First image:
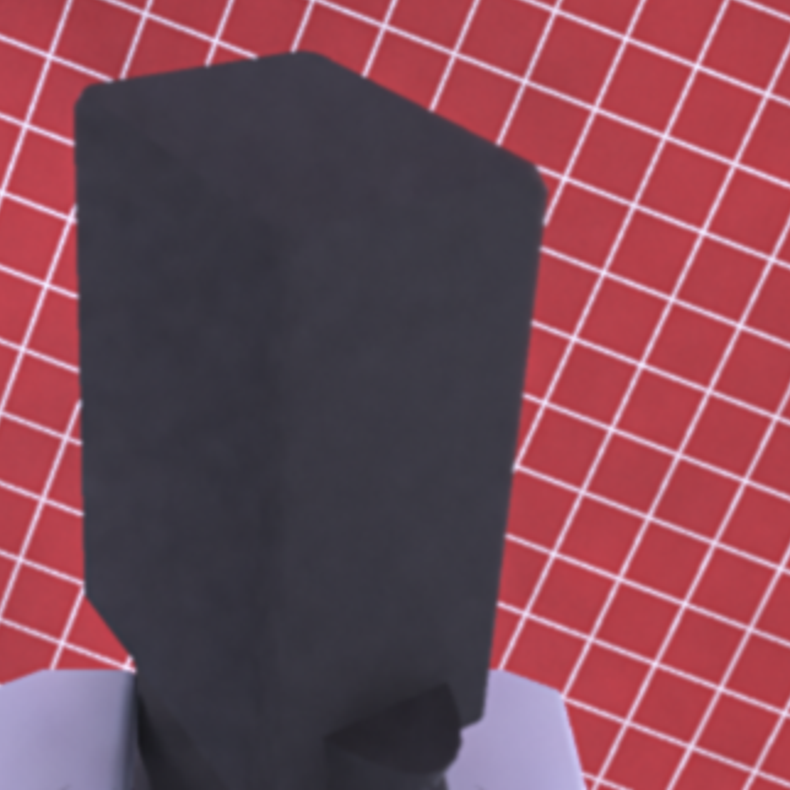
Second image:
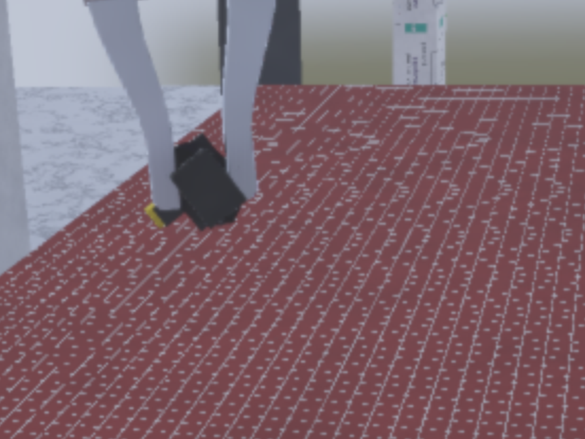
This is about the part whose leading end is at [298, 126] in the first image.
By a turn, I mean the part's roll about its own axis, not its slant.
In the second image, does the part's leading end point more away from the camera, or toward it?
Toward

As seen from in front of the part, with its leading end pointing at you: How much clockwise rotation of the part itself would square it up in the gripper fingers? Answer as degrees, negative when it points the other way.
32

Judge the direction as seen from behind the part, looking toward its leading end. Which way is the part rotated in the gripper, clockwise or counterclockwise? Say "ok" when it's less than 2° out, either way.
Clockwise

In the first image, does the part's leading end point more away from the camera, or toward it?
Toward

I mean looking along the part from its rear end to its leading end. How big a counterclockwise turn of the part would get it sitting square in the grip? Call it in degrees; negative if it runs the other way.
32
